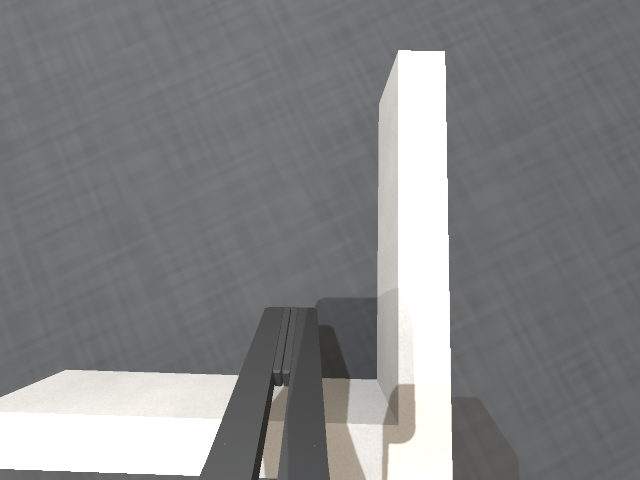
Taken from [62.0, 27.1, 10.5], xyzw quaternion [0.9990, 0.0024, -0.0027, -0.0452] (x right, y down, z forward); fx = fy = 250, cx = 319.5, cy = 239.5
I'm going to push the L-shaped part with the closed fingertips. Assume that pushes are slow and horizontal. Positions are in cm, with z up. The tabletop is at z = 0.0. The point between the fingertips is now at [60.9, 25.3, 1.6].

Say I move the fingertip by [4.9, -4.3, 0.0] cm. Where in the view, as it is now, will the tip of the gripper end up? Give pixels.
[438, 446]

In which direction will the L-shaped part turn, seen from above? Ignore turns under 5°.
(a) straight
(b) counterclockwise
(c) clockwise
a

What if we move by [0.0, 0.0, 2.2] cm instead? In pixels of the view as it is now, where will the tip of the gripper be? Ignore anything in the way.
[281, 330]

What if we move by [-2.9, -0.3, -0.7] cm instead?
[217, 316]
